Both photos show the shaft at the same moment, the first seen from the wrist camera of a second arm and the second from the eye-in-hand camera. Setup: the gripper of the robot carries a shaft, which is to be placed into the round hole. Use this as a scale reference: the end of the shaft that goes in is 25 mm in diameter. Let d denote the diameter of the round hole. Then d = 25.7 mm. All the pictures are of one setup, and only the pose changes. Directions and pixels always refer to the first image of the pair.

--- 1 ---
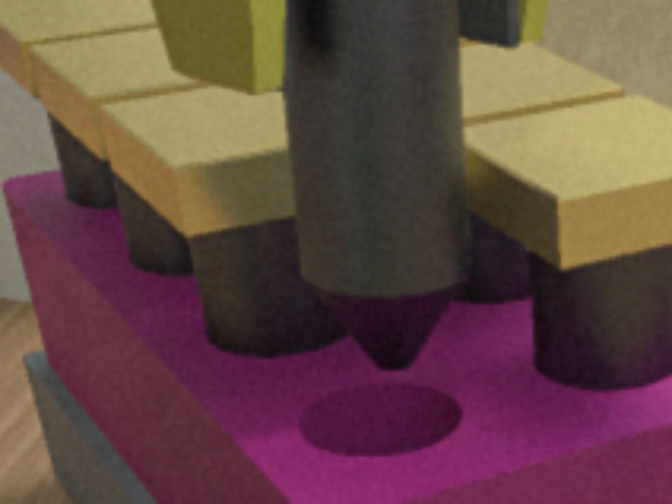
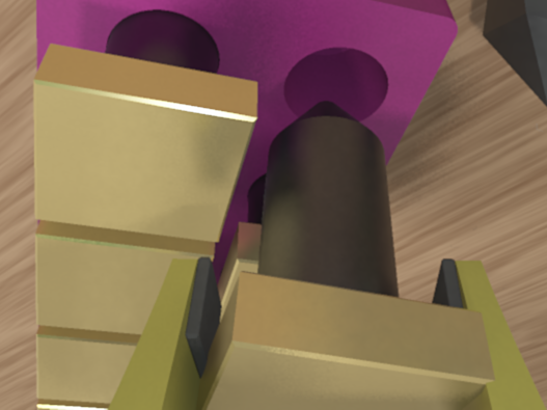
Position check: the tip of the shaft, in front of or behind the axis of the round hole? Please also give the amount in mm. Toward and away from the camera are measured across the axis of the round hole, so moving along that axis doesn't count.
behind, 1.1 mm

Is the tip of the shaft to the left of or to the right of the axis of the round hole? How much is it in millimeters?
right, 3.0 mm

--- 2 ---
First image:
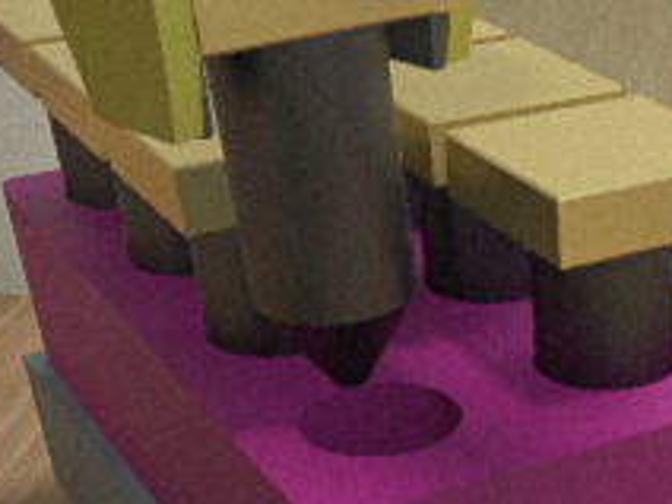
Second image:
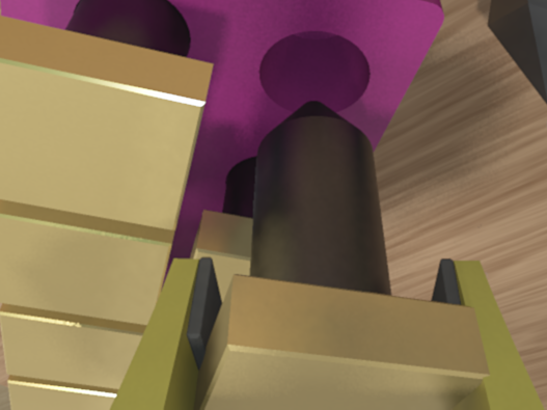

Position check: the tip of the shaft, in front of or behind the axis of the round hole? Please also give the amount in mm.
behind, 5.2 mm

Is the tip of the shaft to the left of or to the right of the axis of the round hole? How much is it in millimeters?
left, 3.8 mm
